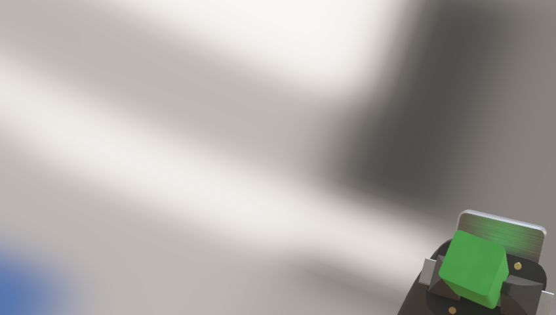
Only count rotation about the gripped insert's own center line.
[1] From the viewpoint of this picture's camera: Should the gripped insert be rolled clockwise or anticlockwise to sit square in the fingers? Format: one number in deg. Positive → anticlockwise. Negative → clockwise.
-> 7
